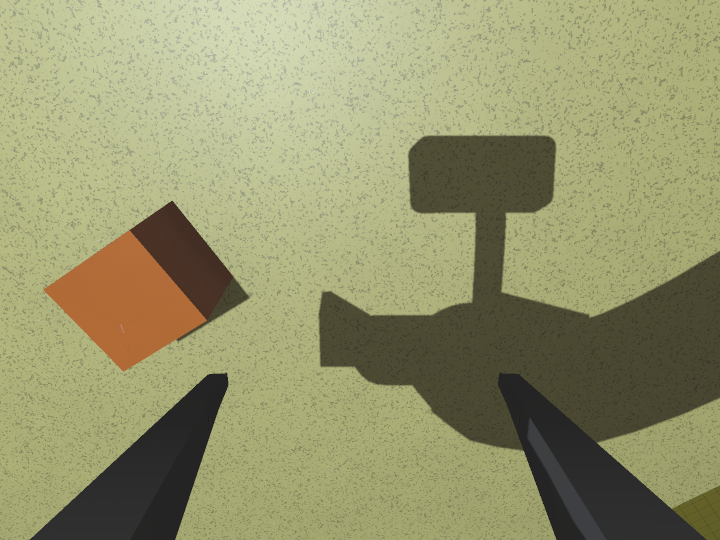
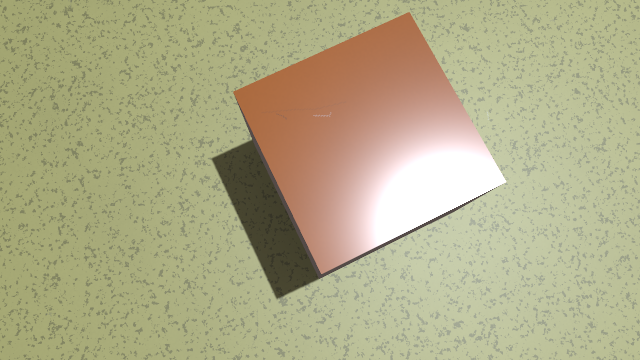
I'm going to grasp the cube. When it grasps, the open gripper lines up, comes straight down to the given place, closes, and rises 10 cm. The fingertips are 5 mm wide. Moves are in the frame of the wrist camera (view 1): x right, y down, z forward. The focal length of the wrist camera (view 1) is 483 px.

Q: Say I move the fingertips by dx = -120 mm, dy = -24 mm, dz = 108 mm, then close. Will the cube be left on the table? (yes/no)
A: no

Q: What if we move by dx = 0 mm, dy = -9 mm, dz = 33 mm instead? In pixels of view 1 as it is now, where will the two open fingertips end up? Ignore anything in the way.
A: (250, 336) and (474, 336)

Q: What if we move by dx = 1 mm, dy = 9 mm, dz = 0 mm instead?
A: (230, 405) and (501, 405)
